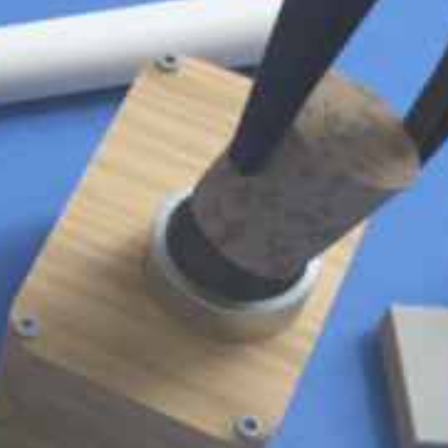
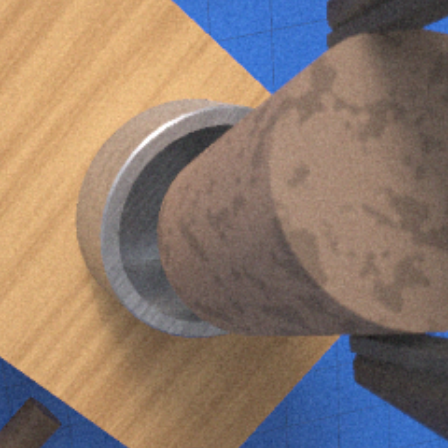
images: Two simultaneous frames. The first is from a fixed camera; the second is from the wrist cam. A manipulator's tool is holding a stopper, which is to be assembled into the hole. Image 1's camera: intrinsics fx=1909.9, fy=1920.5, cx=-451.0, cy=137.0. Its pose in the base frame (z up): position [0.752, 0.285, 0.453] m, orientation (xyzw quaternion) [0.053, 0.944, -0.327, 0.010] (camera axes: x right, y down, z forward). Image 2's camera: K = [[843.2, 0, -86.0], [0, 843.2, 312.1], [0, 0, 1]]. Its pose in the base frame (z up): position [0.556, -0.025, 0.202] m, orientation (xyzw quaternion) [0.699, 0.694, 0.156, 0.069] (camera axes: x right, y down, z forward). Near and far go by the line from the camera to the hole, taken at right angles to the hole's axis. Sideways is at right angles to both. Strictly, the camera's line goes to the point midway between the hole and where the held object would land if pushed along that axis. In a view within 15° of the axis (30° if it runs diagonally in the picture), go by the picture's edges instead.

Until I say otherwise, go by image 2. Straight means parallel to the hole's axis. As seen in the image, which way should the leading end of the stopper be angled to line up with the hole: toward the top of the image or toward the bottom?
top

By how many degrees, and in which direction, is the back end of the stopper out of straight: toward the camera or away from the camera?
11°, toward the camera

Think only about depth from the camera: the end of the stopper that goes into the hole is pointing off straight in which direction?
Away from the camera

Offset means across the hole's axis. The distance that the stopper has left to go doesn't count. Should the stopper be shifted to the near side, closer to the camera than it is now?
Yes

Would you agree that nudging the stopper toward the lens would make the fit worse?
No

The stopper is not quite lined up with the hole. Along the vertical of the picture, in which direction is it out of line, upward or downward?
Upward

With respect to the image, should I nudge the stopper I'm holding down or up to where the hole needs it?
down
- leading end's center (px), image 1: (248, 225)
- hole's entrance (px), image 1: (236, 243)
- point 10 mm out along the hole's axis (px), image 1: (246, 218)
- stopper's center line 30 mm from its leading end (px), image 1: (330, 145)
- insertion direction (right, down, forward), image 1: [0.05, 0.62, 0.79]
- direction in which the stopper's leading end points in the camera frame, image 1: [-0.35, 0.62, 0.70]
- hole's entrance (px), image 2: (216, 227)
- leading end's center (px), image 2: (251, 238)
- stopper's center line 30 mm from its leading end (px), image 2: (377, 192)
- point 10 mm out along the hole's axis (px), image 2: (246, 241)
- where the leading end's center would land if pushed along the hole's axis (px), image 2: (223, 225)
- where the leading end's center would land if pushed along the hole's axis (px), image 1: (239, 247)
